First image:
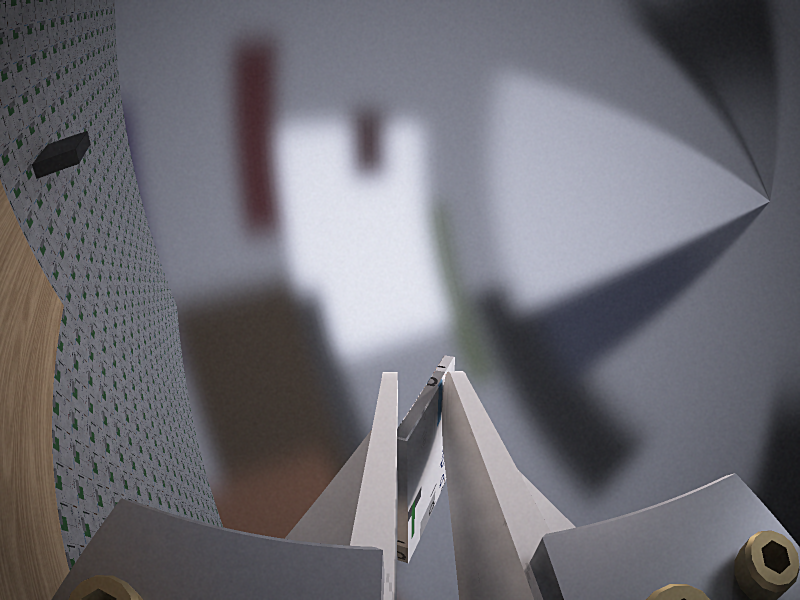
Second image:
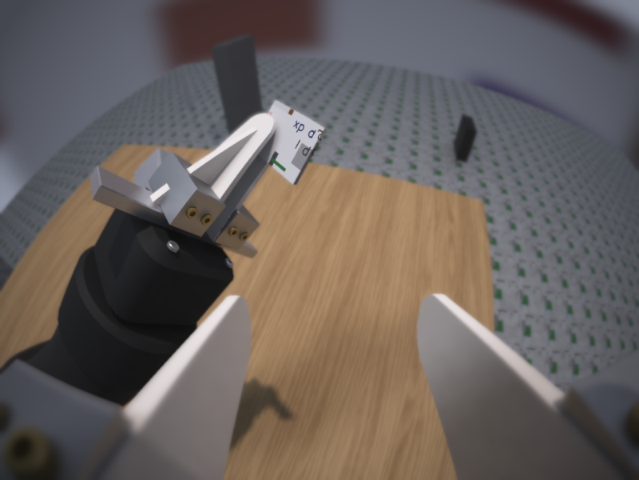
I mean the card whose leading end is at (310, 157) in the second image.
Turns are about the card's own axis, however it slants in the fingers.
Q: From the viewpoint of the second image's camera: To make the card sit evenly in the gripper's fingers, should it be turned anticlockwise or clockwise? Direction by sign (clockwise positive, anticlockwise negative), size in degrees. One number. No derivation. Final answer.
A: 22
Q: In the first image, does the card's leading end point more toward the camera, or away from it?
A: away
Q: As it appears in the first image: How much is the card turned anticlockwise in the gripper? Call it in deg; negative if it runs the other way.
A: -22
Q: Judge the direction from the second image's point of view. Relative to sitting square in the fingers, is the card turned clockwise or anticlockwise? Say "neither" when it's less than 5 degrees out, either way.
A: anticlockwise
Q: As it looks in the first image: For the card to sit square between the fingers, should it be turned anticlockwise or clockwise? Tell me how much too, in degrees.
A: anticlockwise, 22 degrees
